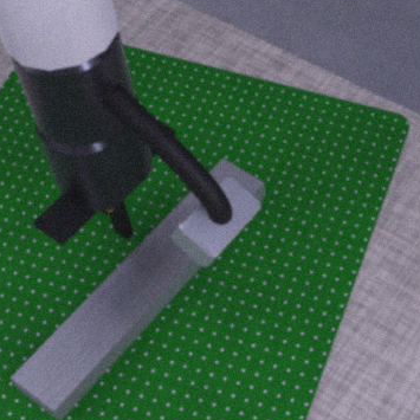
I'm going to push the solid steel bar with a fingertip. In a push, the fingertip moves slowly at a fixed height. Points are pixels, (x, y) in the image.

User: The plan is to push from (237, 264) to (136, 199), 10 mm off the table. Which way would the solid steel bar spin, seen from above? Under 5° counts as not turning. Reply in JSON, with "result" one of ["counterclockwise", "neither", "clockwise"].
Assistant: {"result": "counterclockwise"}
